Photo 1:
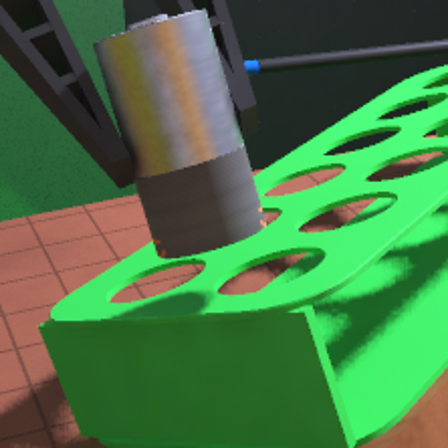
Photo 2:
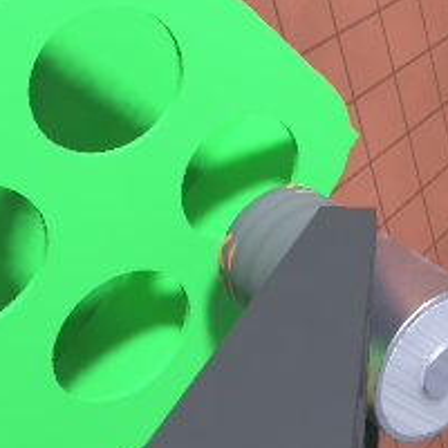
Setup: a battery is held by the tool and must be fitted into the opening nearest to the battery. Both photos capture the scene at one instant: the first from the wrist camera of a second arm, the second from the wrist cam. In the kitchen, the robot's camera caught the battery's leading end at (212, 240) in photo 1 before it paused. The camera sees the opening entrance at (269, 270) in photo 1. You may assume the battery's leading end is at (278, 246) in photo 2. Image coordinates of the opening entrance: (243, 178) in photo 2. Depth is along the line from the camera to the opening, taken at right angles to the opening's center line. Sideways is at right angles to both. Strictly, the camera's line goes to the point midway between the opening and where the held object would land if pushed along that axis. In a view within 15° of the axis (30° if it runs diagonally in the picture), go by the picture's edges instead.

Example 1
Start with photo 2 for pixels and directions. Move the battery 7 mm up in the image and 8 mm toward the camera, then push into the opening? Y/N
No. Swing the battery's tail end 4° away from the camera, pivoting on its tip. Then make that move, and slide it straight in.
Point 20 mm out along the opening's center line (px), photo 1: (242, 190)
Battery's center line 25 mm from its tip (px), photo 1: (181, 135)
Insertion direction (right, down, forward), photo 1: [0.33, 0.91, 0.26]
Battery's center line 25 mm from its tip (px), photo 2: (351, 299)
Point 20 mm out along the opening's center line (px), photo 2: (301, 216)
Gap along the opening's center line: 12 mm
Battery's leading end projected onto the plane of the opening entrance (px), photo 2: (246, 223)
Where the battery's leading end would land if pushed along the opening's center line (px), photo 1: (227, 286)
